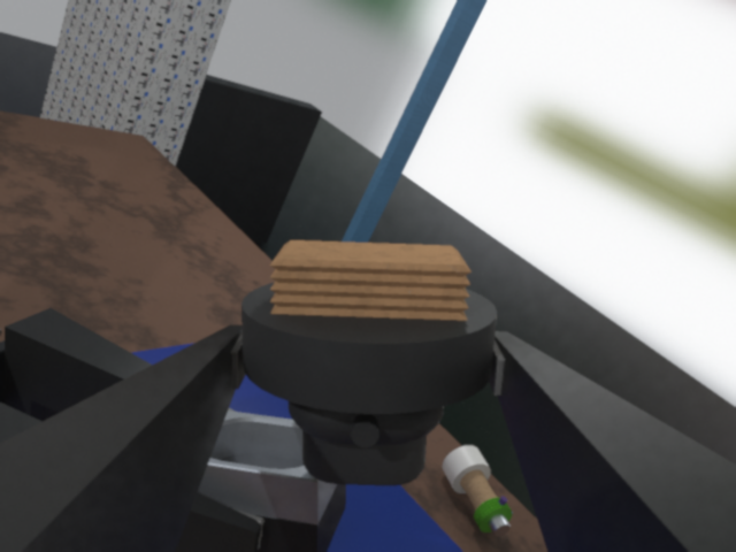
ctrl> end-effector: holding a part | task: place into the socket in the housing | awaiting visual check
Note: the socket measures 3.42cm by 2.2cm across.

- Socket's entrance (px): [263, 441]
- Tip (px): [363, 464]
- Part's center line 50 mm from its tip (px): [370, 269]
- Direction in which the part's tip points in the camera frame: [-0.03, 0.97, 0.25]
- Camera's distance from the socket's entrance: 17.4 cm
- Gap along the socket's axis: 2.7 mm
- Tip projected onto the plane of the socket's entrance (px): [363, 474]
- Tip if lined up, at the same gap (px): [263, 432]
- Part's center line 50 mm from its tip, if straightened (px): [368, 269]
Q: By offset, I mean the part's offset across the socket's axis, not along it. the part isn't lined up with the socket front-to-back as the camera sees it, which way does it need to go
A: back, away from the camera
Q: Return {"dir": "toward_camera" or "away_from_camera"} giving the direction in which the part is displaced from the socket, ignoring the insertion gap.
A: {"dir": "toward_camera"}
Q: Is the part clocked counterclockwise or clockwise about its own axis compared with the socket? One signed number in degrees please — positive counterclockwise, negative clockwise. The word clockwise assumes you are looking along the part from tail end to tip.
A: +13
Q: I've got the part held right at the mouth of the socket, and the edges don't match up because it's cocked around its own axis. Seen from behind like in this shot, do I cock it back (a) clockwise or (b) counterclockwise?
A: a
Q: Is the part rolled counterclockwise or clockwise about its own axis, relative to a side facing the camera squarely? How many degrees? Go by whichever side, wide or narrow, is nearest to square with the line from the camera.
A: 0°
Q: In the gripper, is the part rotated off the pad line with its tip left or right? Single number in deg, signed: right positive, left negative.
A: -1
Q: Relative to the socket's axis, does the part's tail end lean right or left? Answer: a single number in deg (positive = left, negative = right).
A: -1
